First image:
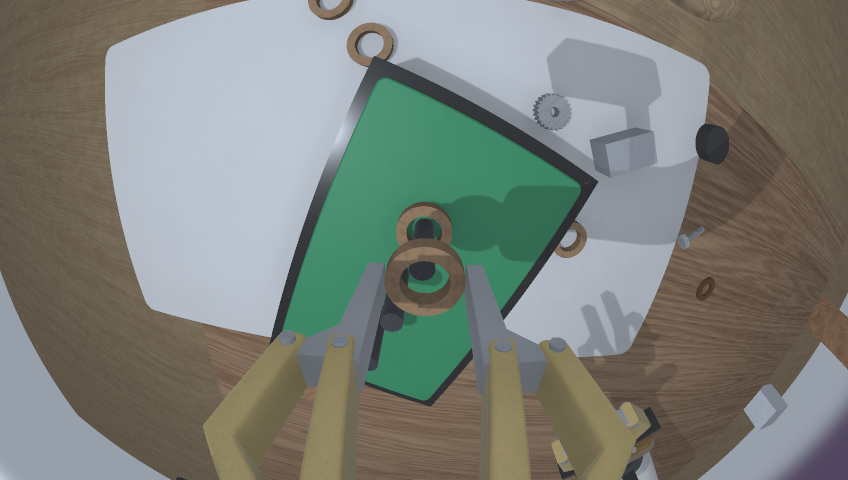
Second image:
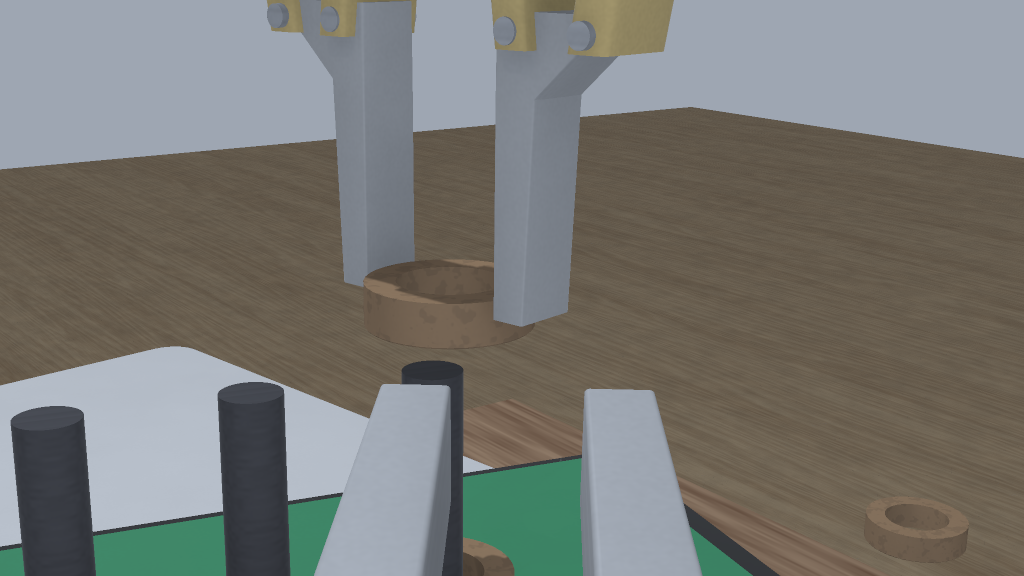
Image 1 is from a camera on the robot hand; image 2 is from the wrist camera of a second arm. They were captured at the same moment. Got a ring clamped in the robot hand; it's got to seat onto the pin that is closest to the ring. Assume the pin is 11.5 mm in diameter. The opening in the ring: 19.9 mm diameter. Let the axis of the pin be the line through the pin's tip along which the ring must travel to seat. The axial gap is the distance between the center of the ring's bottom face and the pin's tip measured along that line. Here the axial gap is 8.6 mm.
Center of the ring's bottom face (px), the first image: (425, 273)
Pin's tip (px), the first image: (422, 269)
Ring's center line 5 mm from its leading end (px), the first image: (425, 279)
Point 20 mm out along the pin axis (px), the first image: (420, 295)
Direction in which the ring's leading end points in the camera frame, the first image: [0.02, -0.41, 0.91]
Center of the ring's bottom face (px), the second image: (449, 323)
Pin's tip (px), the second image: (432, 370)
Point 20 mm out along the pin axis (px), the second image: (432, 265)
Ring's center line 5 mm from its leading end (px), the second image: (449, 297)
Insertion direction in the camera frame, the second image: [-0.01, 0.97, 0.26]
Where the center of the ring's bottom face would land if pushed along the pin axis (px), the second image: (449, 367)
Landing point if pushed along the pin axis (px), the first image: (425, 263)
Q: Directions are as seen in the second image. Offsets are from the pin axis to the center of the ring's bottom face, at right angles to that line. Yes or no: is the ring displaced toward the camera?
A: No
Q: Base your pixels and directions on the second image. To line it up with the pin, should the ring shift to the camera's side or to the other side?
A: the camera's side
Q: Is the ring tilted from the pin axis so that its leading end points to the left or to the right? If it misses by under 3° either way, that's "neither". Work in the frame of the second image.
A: neither
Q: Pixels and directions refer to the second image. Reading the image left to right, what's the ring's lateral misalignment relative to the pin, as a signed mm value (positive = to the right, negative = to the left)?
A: +3.2 mm
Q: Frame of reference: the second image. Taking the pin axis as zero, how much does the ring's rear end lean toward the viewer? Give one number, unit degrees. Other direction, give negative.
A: 0
